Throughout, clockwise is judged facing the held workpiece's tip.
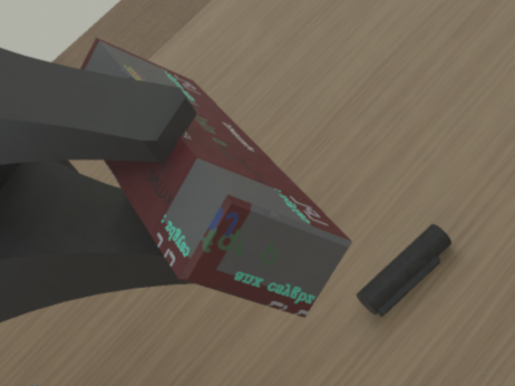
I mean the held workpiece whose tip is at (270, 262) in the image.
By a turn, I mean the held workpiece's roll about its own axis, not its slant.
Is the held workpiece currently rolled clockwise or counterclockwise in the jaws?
counterclockwise
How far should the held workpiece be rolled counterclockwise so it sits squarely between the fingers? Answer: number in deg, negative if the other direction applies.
-26.8
